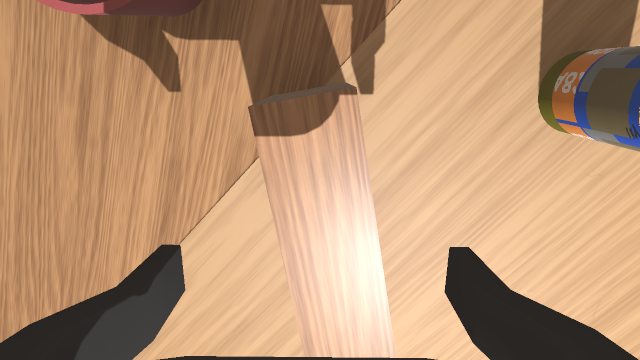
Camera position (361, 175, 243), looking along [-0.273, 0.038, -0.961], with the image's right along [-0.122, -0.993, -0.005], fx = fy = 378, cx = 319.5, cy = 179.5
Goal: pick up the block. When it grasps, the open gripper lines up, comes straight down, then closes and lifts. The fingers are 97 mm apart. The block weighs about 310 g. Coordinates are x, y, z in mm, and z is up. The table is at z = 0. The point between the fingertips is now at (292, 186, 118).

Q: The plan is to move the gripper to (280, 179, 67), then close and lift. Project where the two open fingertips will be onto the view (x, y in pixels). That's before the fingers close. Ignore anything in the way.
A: (238, 238) and (429, 239)

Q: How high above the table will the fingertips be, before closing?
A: 67 mm

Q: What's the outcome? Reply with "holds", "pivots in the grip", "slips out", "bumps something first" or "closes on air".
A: holds

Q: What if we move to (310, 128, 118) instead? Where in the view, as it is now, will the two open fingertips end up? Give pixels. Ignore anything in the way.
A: (334, 205) and (612, 207)

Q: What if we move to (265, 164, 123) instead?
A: (253, 332) and (512, 334)

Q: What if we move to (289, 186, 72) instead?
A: (217, 228) and (417, 229)

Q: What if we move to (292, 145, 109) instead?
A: (296, 245) and (547, 247)

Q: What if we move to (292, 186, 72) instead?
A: (216, 221) and (416, 222)

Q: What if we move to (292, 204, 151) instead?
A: (80, 331) and (417, 334)

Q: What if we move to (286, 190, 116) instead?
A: (178, 280) and (434, 282)

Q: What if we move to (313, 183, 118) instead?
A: (178, 214) and (454, 216)
